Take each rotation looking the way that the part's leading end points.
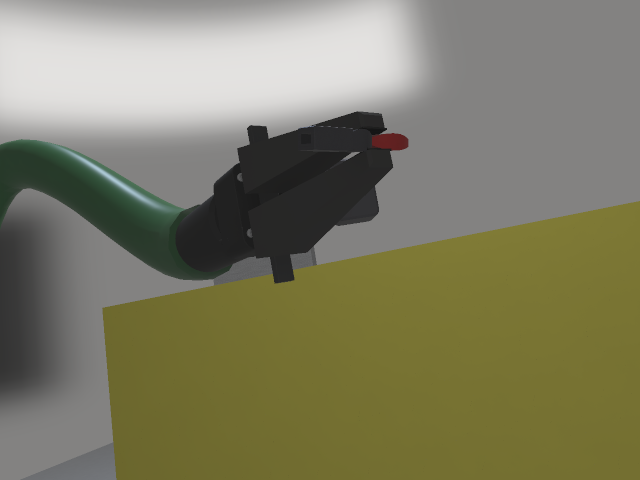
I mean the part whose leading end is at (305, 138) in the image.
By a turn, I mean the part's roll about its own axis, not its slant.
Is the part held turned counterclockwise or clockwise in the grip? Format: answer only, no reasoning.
counterclockwise
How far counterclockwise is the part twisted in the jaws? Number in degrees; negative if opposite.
19
